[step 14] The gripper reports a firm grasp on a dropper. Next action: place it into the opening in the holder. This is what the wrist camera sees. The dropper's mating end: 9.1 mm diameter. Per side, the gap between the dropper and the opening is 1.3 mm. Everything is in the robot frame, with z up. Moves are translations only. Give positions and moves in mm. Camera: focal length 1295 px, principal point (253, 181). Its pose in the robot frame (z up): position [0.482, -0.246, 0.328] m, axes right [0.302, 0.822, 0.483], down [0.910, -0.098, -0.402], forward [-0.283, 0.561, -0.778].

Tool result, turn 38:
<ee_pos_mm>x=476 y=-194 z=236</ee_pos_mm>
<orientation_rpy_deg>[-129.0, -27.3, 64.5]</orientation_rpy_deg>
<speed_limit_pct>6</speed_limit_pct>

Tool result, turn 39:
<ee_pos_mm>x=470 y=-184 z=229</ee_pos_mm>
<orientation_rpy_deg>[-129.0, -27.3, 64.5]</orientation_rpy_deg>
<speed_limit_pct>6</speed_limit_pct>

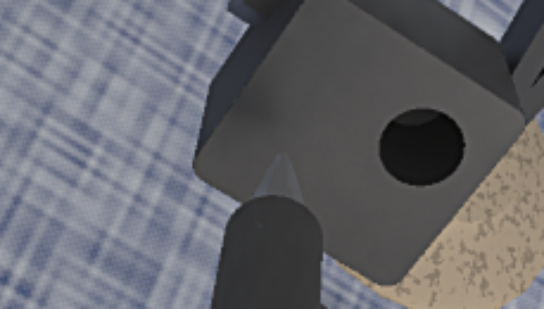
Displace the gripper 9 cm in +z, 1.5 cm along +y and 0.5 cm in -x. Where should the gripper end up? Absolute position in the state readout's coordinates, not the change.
x=465 y=-169 z=319
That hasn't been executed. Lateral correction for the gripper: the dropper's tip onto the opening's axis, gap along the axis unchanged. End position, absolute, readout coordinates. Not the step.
x=478 y=-169 z=237
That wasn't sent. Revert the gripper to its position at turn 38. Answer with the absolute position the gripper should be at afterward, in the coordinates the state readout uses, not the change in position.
x=476 y=-194 z=236
